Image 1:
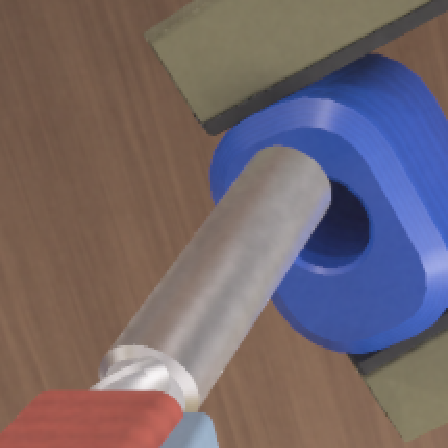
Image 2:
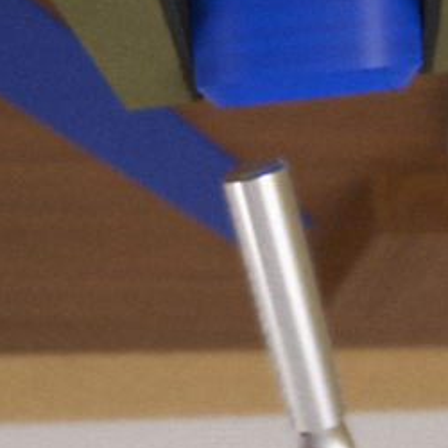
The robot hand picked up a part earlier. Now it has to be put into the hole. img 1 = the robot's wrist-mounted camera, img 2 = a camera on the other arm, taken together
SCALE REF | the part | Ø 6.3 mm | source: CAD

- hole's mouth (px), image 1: [321, 225]
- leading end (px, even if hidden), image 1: [292, 180]
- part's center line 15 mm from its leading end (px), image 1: [218, 286]
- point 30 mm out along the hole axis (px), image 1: [189, 375]
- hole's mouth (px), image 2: [298, 98]
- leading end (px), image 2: [253, 165]
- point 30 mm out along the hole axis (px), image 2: [324, 405]
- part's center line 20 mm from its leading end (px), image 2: [302, 358]
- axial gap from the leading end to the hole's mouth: 5.5 mm
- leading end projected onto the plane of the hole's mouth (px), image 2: [246, 104]
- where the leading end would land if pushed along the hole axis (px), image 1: [313, 159]
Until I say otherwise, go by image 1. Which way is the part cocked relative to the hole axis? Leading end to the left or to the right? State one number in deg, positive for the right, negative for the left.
5
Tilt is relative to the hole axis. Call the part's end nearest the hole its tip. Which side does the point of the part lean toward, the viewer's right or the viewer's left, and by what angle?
The viewer's right, 5°
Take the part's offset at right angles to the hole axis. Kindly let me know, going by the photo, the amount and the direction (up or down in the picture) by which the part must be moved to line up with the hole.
Down, 5.3 mm
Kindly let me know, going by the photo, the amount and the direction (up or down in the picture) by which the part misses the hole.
Up, 5.3 mm
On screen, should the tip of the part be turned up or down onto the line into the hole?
down
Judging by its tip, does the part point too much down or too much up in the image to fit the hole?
up
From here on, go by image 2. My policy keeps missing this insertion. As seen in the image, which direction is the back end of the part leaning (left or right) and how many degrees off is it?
Right, 9 degrees
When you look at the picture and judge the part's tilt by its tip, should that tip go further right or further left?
The tip should go further right.
